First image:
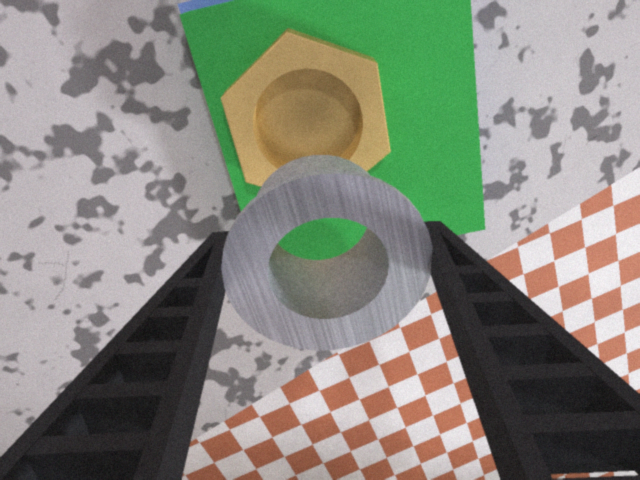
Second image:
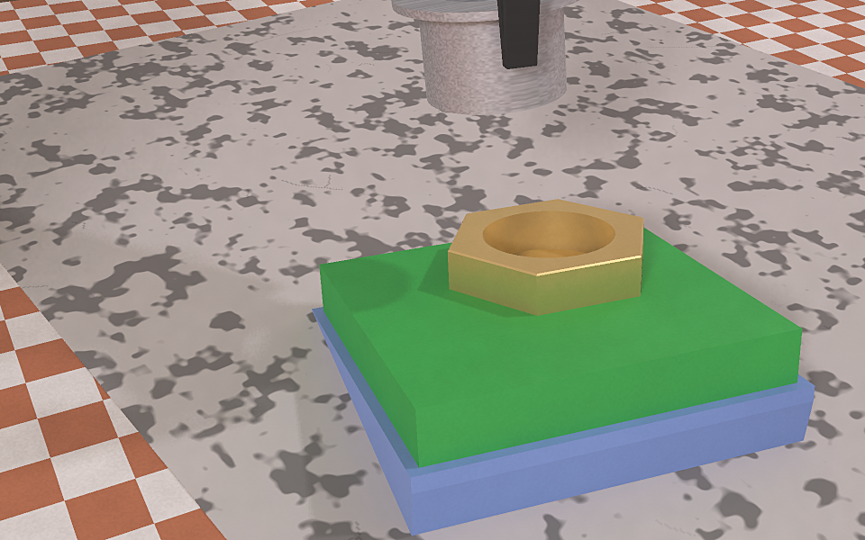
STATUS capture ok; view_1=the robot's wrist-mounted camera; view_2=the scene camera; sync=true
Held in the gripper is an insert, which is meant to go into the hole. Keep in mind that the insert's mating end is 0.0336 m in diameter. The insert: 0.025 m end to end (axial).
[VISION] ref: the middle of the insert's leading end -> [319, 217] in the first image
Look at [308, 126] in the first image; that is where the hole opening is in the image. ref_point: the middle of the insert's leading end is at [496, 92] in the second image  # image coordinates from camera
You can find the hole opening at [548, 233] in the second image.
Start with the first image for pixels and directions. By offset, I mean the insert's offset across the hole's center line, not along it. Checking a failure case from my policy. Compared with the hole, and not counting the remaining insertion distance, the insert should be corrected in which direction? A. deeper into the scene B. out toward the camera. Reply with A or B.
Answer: B

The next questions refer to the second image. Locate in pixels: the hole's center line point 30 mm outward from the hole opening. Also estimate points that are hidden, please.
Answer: [547, 118]

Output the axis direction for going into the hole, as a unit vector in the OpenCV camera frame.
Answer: [0.05, 0.92, 0.38]

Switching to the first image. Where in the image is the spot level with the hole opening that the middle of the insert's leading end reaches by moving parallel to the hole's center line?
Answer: [316, 166]

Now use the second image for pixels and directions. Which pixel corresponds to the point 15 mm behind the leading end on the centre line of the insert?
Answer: [492, 30]

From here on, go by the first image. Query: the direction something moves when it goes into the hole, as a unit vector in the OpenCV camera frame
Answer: [-0.02, -0.48, 0.88]

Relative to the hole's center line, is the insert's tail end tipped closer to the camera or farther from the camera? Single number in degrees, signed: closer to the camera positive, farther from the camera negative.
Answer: -3.3

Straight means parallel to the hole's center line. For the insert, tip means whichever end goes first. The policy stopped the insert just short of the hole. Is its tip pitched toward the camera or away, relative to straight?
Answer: Its tip is pitched toward the camera.

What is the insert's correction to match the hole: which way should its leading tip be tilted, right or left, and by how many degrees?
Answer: Right, 3.4 degrees

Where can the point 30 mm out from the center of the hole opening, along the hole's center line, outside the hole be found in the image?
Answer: [308, 157]

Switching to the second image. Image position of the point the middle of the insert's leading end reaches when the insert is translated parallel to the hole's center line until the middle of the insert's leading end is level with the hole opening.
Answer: [500, 240]

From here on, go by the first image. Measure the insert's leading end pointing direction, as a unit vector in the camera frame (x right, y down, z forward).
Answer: [-0.08, -0.53, 0.85]
